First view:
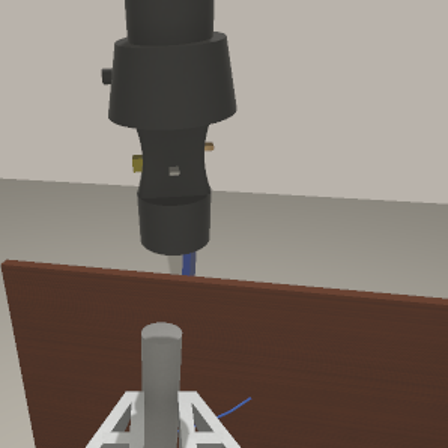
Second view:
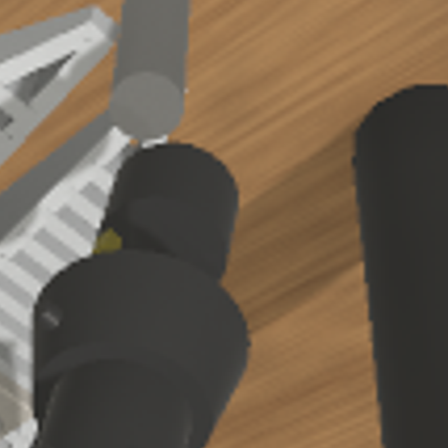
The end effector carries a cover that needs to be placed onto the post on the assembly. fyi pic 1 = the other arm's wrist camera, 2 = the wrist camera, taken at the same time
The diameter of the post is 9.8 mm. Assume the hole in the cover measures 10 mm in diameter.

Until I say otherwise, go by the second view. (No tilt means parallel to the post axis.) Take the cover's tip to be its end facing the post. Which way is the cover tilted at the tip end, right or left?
Right
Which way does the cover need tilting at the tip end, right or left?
Left
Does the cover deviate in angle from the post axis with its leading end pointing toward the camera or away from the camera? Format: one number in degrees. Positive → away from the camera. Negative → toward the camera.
-2
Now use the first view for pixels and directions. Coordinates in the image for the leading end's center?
(175,239)
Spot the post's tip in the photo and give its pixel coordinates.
(161,332)
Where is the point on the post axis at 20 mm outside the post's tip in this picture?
(163,253)
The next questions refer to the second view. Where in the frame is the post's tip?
(146,107)
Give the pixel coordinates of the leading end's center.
(175,196)
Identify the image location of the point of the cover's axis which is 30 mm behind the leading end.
(131,369)
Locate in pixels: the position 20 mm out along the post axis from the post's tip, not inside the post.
(138,195)
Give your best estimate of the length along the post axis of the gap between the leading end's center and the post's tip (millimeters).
22 mm
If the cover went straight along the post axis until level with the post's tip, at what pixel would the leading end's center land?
(181,100)
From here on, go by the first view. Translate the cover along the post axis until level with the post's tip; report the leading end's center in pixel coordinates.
(172,324)
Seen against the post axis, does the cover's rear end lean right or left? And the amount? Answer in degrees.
Left, 3°
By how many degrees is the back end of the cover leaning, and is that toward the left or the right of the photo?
3°, toward the left.
